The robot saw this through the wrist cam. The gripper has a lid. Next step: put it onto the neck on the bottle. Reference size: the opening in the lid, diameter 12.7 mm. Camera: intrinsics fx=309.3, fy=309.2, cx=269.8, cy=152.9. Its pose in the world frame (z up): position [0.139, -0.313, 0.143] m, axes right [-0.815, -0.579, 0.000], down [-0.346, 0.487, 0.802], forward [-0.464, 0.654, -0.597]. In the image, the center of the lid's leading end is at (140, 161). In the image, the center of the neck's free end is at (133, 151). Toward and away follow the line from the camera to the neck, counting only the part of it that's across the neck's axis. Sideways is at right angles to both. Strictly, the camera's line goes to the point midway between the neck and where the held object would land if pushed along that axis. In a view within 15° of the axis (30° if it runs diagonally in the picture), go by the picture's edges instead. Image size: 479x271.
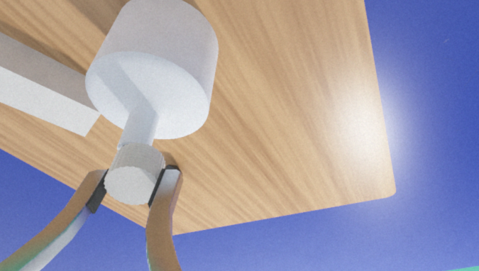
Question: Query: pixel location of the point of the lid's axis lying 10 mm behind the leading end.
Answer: (134, 179)
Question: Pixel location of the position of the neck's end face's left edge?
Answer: (116, 147)
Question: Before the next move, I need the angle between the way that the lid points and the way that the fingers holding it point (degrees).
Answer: 8
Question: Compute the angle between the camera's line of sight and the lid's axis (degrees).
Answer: 40
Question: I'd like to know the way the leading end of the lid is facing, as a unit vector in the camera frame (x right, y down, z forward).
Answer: [-0.13, -0.59, 0.80]
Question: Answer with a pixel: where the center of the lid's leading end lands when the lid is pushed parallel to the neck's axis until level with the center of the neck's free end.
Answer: (143, 151)
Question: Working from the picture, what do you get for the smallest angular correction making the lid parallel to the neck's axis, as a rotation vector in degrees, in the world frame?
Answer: [-18, -4, 0]
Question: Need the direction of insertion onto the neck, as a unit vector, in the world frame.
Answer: [0.00, 0.00, -1.00]
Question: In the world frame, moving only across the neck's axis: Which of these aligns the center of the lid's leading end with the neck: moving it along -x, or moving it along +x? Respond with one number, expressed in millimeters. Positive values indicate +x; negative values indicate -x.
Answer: 3
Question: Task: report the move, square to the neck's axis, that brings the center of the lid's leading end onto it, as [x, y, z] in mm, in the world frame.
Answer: [3.4, 2.3, 0.0]
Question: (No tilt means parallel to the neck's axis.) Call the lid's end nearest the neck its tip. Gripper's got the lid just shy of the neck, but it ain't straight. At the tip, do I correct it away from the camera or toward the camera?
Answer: Toward
